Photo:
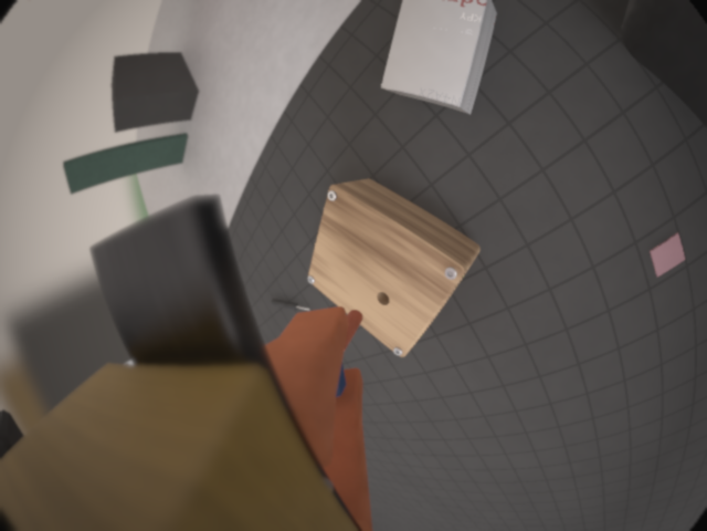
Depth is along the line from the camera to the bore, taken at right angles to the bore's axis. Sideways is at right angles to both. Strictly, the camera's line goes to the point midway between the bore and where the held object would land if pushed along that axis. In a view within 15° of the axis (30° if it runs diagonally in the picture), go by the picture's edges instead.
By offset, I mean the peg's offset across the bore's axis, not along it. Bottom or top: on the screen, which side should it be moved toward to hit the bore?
bottom
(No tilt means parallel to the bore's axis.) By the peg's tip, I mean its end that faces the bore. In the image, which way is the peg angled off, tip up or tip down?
Tip up
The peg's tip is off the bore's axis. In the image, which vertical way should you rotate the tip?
Down
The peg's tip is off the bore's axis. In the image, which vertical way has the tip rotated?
Up
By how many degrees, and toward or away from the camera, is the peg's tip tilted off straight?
18.1 degrees, away from the camera.
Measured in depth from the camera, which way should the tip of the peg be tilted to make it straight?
Toward the camera
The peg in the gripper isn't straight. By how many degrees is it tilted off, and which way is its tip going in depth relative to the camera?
18.1°, tip away from the camera
